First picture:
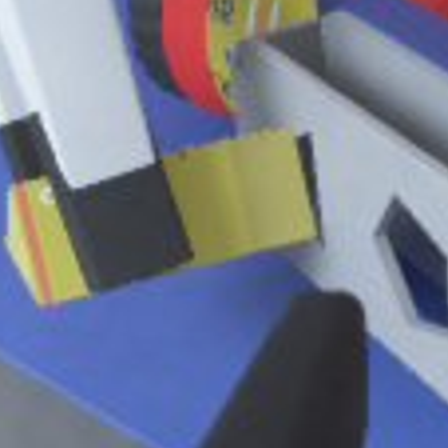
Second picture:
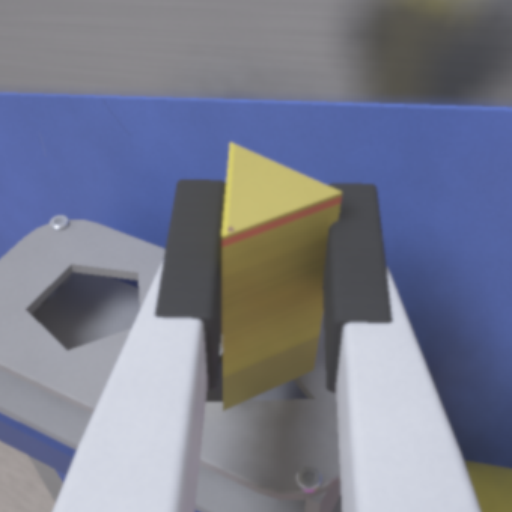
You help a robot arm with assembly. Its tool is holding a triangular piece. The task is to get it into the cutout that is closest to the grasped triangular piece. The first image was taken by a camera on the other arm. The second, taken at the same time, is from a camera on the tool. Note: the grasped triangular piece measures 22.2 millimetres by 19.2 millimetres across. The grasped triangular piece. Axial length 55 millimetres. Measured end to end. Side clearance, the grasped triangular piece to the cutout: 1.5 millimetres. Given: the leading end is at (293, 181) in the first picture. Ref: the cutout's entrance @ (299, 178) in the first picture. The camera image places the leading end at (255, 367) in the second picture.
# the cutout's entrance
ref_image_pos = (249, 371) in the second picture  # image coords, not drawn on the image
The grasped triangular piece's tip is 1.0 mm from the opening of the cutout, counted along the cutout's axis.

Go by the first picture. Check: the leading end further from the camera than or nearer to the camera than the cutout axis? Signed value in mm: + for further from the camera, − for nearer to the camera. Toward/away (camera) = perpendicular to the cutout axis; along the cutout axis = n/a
1
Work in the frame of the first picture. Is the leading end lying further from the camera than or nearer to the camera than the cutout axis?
Further
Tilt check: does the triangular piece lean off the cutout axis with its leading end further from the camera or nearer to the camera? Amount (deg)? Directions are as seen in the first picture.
1° nearer
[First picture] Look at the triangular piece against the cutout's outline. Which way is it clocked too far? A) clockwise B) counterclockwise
B
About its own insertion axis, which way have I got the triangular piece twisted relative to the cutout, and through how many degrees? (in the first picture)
Counterclockwise, through 26 degrees.
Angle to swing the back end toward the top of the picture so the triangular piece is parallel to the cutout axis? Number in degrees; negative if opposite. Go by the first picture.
-6
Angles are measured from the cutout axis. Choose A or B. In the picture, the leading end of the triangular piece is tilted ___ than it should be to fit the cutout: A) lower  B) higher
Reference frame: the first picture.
A
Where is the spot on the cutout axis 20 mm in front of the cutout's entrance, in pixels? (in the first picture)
(208, 210)
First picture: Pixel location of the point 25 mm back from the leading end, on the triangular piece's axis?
(173, 209)
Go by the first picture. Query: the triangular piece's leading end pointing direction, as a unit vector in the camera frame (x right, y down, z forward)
[0.87, -0.25, 0.43]
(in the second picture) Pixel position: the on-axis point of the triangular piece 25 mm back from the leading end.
(259, 298)
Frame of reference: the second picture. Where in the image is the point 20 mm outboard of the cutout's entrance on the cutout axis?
(249, 309)
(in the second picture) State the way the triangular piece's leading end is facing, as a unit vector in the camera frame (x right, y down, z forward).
[-0.04, 0.65, 0.76]
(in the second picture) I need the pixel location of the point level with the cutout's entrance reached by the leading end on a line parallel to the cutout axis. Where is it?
(255, 370)
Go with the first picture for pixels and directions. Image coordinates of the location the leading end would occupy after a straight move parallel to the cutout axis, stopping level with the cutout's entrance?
(297, 180)
